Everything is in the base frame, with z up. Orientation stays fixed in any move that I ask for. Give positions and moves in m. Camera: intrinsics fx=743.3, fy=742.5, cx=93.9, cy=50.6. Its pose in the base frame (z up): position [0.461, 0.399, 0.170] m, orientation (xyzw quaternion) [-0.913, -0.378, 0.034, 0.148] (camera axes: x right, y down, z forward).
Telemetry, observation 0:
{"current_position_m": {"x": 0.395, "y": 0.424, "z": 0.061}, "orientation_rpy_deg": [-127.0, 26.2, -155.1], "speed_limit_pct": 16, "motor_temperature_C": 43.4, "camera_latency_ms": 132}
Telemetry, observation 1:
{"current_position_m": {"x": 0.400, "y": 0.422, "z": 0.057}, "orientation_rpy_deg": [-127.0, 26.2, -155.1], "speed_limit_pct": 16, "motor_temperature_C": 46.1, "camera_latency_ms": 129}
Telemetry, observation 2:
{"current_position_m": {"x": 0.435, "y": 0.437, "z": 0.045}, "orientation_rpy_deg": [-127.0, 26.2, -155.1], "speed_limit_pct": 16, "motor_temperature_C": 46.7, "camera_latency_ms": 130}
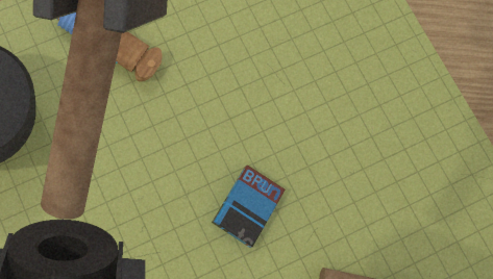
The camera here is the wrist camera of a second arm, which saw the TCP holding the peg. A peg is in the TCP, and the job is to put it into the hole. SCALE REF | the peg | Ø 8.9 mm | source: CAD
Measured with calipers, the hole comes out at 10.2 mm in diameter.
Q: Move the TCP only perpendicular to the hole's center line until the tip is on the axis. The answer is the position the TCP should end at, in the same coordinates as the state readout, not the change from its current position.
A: {"x": 0.435, "y": 0.437, "z": 0.045}
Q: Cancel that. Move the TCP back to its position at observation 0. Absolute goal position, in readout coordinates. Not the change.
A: {"x": 0.395, "y": 0.424, "z": 0.061}
